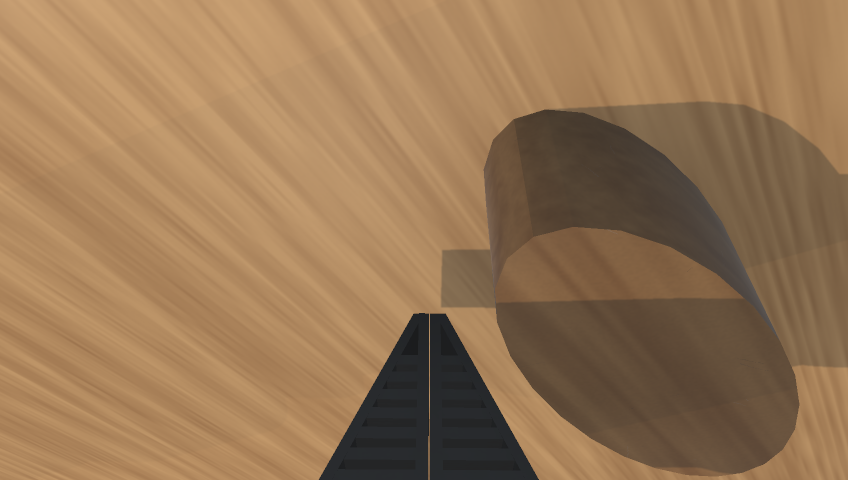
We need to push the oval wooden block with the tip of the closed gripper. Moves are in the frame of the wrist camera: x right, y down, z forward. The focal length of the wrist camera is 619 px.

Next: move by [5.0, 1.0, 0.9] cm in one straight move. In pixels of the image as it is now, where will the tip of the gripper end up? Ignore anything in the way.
[641, 371]

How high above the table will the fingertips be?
1.5 cm

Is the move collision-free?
No
